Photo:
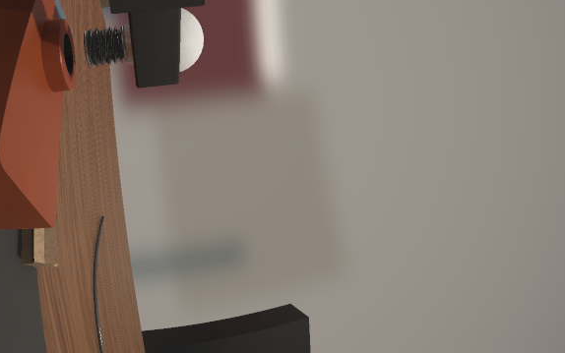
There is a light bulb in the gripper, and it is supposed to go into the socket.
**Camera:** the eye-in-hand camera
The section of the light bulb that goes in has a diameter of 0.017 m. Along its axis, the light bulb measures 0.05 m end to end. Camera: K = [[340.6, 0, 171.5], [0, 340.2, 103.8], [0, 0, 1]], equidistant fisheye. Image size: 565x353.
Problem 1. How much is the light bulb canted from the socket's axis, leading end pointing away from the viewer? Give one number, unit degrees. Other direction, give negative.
0

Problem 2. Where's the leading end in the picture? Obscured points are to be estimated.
(86, 48)

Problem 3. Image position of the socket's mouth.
(68, 54)

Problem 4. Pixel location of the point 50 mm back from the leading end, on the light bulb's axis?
(202, 36)

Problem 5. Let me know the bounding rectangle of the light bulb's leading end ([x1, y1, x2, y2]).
[83, 30, 89, 66]

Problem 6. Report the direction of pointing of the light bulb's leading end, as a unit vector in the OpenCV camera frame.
[-0.99, 0.11, -0.09]

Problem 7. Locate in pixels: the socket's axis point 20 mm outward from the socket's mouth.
(115, 48)

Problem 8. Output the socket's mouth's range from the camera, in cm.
14.7 cm

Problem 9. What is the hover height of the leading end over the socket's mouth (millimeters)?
7.8 mm

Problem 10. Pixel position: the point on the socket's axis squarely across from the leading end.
(86, 51)

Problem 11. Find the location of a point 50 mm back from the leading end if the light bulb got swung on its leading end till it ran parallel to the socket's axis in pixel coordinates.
(202, 36)
